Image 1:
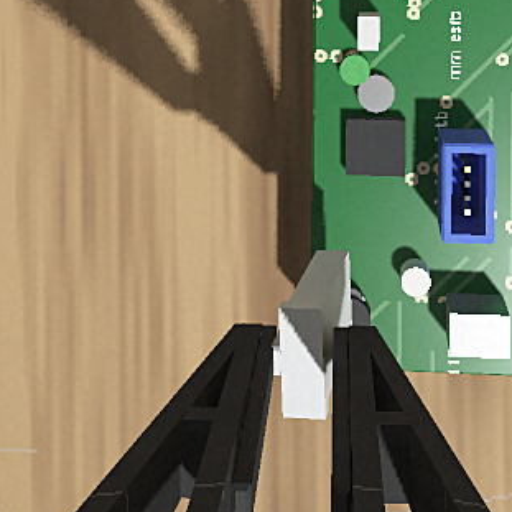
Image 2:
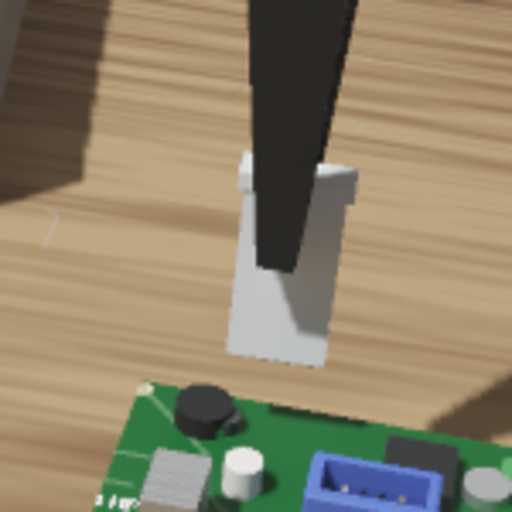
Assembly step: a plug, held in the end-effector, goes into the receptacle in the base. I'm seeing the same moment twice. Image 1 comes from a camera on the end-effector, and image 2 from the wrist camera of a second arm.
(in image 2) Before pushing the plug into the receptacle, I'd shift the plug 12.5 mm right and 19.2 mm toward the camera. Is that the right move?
Not yet. Swing the plug's tail end 7° toward the camera, pivoting on its tip. Turn it 3° clockwise, as seen from its tail end. Then make that move, and slide it straight in.
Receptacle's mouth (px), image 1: (468, 194)
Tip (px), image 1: (335, 289)
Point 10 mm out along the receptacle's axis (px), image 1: (476, 215)
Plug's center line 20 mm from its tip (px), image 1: (306, 352)
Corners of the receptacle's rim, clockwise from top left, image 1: (451, 152), (486, 153), (485, 235), (451, 234)
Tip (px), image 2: (276, 352)
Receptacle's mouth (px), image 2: (375, 483)
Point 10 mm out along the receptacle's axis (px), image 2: (387, 409)
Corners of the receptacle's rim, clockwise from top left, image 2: (325, 459), (431, 478), (426, 508), (318, 488)
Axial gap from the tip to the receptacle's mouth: 0.4 mm
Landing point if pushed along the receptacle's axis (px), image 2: (276, 355)
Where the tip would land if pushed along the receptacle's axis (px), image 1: (335, 288)
